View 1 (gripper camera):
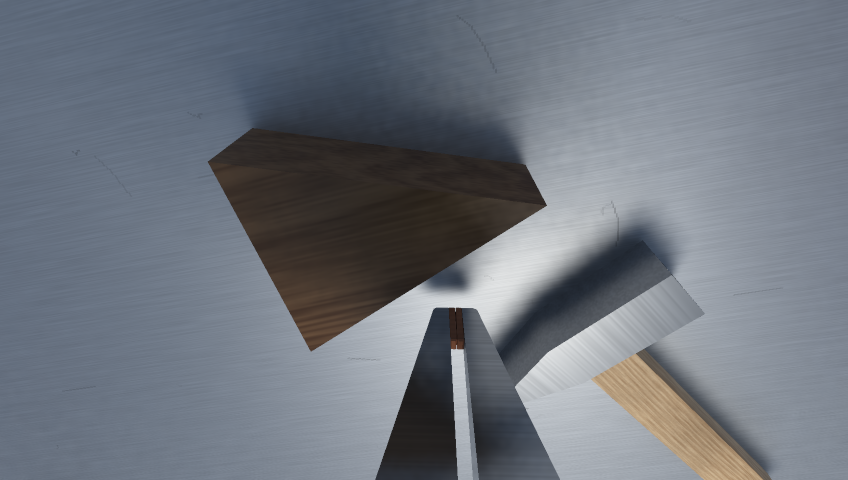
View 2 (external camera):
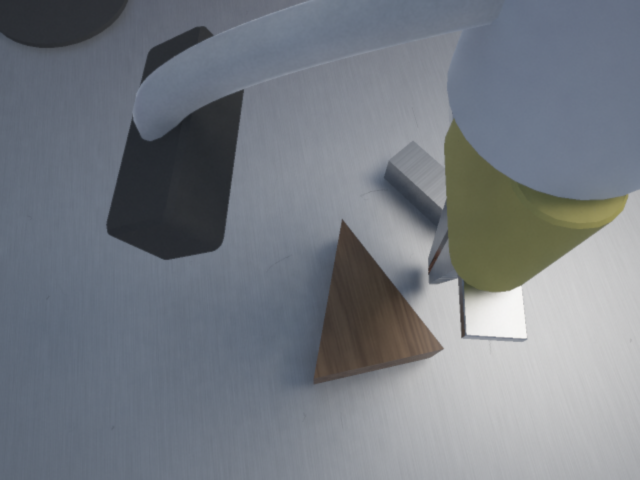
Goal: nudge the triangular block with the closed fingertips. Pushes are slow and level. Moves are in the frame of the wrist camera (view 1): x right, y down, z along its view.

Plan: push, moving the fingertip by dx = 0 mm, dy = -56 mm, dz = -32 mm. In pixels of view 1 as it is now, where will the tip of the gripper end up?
[463, 140]

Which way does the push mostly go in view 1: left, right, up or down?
up

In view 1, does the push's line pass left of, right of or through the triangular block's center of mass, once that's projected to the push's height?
Right of it

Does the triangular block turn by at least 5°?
Yes

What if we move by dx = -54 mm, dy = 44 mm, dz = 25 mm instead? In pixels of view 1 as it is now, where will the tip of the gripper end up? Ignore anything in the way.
[324, 405]
